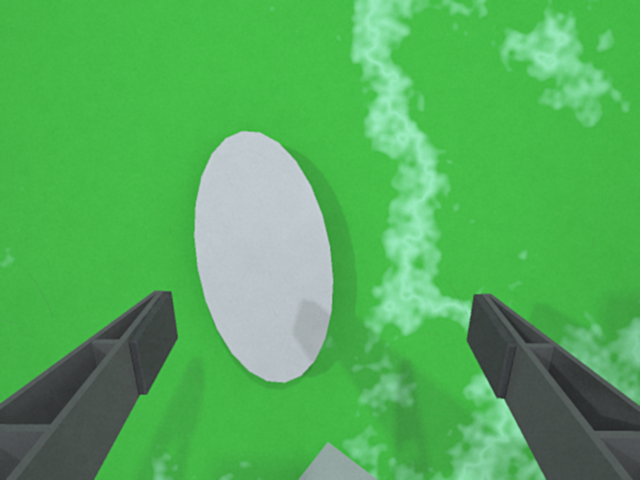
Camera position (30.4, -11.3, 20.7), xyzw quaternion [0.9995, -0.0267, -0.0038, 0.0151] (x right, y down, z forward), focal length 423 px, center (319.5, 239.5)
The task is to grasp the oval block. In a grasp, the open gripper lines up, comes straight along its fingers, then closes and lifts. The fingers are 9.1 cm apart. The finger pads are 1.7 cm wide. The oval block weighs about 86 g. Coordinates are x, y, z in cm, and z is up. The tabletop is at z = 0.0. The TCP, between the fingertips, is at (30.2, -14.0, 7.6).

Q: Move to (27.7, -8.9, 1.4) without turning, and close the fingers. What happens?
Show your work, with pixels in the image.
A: Open fingertips: (161, 177) and (361, 179)
Their height above the table: 1.4 cm
Way in: clear.
The fingers overlap it by 0.7 cm from their tips.
Width at the pads: 5.2 cm
Once gripped, the pads press on it about 20° from head-on.
Weight: about 86 g
Center of mass: (266, 256)
The pads can hold that.
Answer: It's held firmly, and lifts cleanly.
